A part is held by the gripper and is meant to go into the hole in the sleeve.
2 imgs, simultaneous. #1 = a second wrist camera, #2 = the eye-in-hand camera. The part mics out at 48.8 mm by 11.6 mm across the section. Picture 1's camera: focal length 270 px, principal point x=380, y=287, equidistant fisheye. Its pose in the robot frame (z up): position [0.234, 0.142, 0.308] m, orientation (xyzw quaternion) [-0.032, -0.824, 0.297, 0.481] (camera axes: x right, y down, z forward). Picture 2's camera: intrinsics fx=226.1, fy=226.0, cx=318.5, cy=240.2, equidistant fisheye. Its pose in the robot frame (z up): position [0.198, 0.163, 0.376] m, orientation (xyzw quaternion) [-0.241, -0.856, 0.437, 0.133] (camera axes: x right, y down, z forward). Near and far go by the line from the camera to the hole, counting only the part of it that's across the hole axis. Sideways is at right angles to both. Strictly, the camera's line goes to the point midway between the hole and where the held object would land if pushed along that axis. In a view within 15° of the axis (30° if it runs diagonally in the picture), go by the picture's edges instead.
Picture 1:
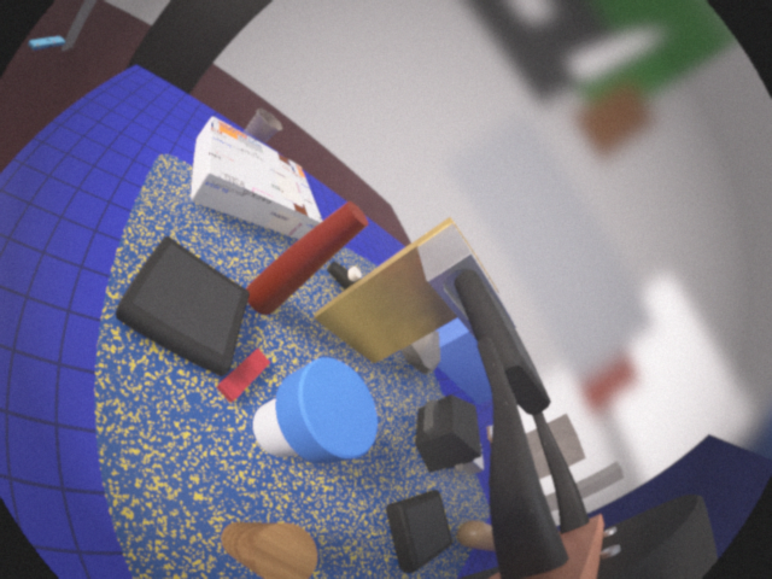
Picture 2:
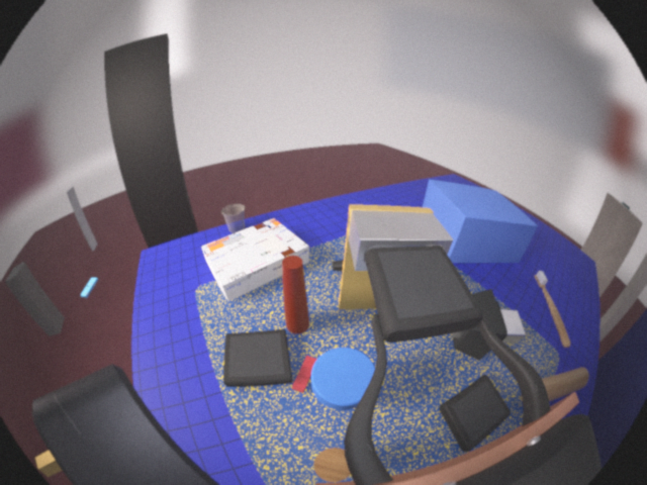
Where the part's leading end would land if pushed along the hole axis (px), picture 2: x=403, y=250
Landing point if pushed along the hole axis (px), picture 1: x=483, y=300
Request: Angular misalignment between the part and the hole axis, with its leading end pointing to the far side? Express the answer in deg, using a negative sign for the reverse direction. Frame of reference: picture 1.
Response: 1
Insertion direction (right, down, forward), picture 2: [-0.01, -0.58, 0.81]
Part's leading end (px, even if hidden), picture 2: x=405, y=253
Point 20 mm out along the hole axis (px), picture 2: x=417, y=279
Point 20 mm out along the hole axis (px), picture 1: x=490, y=336
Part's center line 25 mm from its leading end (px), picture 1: x=503, y=340
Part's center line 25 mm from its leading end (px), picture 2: x=419, y=284
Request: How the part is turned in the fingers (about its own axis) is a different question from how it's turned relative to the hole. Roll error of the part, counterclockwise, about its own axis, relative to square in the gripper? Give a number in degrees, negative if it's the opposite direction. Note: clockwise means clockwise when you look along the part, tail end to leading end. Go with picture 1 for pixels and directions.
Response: 0
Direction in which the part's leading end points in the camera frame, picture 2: [0.00, -0.57, 0.82]
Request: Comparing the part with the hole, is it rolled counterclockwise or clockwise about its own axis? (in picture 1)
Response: Counterclockwise
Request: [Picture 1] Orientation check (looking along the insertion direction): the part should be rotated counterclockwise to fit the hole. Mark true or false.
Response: False
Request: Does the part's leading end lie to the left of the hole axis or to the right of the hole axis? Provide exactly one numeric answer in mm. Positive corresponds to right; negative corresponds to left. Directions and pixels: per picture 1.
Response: 3.9
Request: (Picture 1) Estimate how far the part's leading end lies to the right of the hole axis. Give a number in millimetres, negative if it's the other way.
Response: 3.9
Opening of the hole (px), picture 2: x=406, y=255
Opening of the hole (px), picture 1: x=478, y=307
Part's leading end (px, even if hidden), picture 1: x=485, y=304
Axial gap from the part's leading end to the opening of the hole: 3.2 mm
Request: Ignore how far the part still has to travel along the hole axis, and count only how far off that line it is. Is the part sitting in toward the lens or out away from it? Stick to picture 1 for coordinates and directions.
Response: in
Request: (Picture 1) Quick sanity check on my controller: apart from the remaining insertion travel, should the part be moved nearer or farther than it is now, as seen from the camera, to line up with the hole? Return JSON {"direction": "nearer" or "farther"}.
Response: {"direction": "farther"}
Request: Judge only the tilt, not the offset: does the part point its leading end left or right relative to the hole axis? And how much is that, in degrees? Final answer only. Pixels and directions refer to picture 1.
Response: 1 deg left
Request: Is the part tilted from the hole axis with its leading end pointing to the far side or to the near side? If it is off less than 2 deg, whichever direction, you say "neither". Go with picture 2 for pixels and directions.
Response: neither
